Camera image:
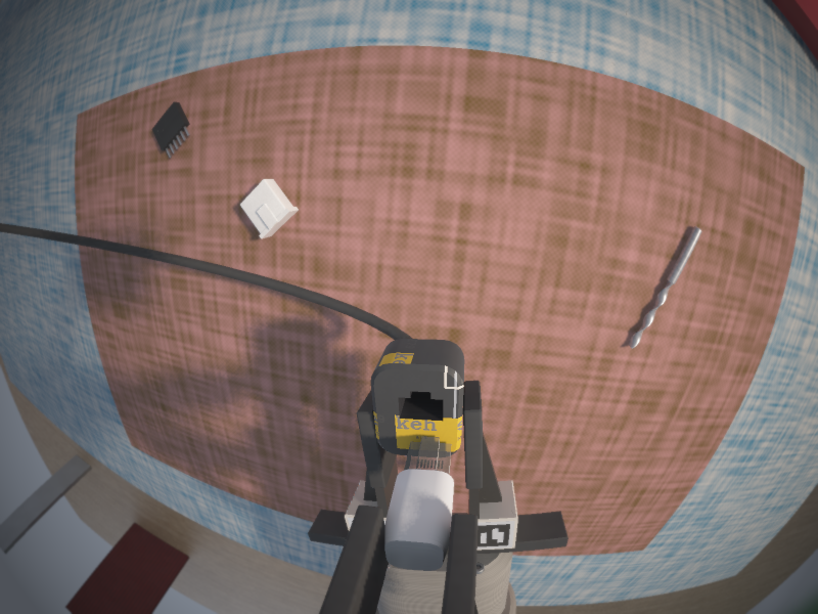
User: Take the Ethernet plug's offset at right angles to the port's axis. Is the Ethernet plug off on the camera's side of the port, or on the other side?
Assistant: the other side
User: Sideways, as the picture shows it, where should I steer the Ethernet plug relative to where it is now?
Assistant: Further left
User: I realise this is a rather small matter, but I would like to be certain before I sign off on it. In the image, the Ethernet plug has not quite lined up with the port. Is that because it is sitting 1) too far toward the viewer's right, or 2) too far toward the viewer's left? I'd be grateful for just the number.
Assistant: 1
